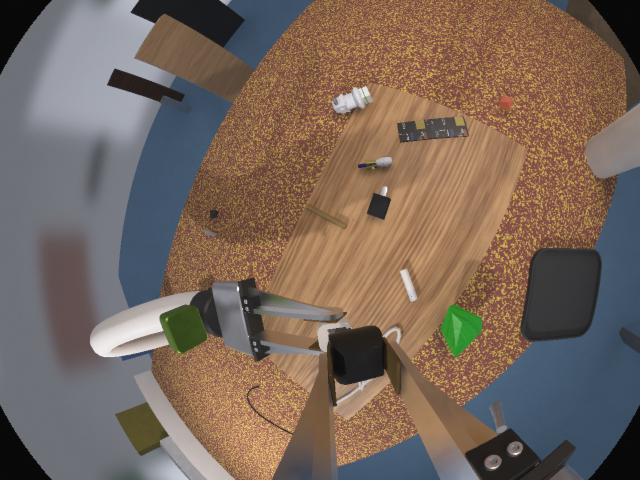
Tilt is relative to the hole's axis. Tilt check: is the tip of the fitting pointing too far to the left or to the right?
left
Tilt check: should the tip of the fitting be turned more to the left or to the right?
right
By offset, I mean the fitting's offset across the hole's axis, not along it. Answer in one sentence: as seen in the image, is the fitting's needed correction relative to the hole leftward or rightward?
Its needed correction is leftward.
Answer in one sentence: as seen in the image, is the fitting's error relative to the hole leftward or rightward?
Its error is rightward.
